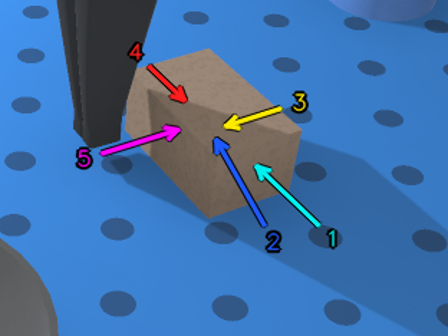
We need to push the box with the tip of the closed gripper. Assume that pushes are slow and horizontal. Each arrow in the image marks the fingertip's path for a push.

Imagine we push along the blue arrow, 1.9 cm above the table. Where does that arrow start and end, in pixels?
From (264, 225) to (216, 140)

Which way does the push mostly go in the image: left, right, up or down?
up

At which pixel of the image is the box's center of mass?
(208, 129)

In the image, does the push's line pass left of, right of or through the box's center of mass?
Through it

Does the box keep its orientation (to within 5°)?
Yes.
